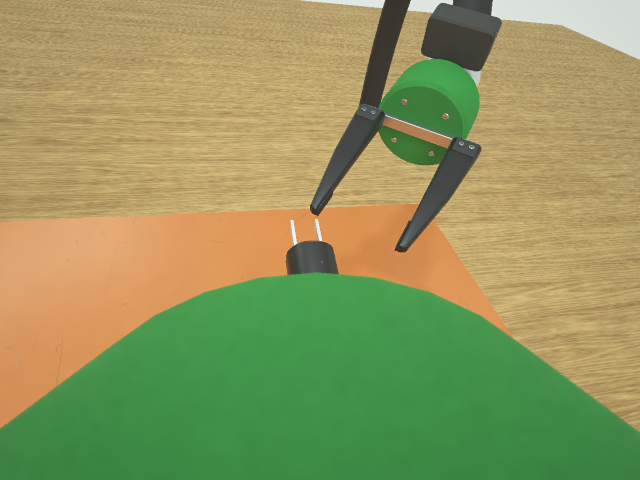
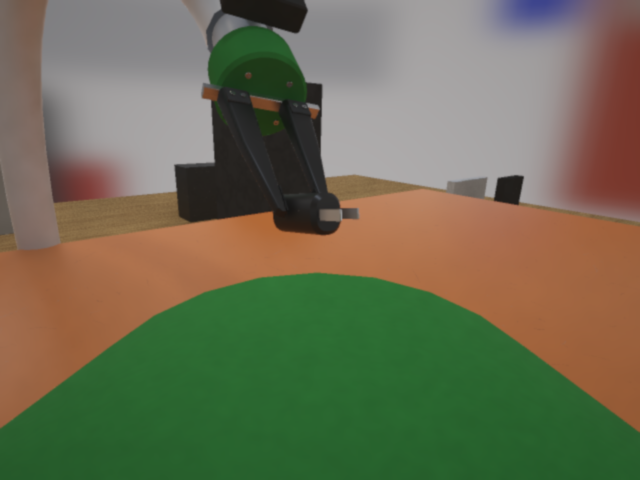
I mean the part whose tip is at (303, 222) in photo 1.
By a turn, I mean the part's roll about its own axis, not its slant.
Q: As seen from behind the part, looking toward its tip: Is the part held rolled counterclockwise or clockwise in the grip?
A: clockwise

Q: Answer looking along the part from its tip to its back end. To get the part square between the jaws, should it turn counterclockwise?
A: no

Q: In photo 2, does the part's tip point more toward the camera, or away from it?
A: toward

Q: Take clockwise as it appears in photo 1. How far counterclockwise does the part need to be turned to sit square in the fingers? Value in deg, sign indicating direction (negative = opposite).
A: 7
